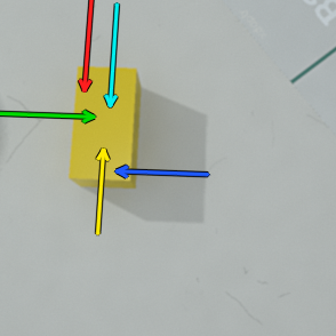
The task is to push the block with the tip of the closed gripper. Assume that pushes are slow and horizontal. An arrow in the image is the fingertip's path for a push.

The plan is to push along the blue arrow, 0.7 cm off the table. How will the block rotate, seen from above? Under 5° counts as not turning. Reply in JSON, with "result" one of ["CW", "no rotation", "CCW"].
{"result": "CW"}
